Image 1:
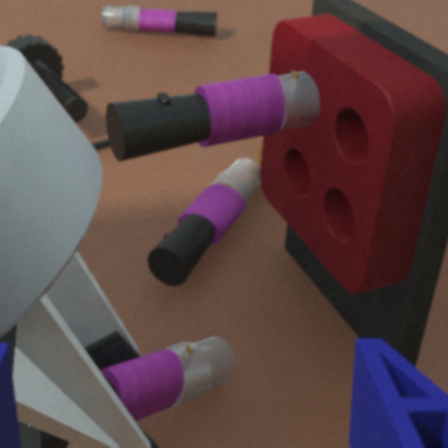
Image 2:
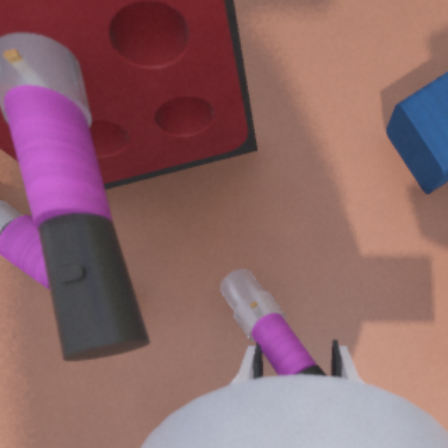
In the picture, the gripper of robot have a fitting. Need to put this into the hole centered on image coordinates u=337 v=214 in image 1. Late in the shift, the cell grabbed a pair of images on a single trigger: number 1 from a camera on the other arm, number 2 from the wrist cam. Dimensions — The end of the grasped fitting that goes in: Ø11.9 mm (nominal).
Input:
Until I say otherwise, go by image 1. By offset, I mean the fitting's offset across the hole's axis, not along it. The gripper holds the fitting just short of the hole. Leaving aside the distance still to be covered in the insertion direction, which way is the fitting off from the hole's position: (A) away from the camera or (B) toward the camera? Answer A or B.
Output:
A
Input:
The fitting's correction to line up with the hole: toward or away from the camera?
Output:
Toward
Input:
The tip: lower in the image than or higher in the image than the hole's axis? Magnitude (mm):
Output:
lower, 27.4 mm
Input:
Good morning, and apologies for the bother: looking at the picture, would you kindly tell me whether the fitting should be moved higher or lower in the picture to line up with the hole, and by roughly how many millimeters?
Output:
Higher, by 27.4 mm
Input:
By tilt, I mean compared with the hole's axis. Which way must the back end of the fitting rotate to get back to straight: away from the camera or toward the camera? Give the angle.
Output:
Away from the camera, 28°
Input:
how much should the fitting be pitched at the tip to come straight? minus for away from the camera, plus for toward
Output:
+28°
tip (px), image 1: [220, 358]
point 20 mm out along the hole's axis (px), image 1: [268, 231]
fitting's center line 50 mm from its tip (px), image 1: [73, 413]
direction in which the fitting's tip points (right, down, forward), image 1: [0.69, -0.02, 0.73]
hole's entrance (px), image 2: [185, 118]
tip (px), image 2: [235, 281]
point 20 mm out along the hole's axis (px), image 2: [206, 200]
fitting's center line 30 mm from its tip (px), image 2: [282, 349]
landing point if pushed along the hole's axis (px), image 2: [213, 195]
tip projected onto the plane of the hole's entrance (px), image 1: [315, 329]
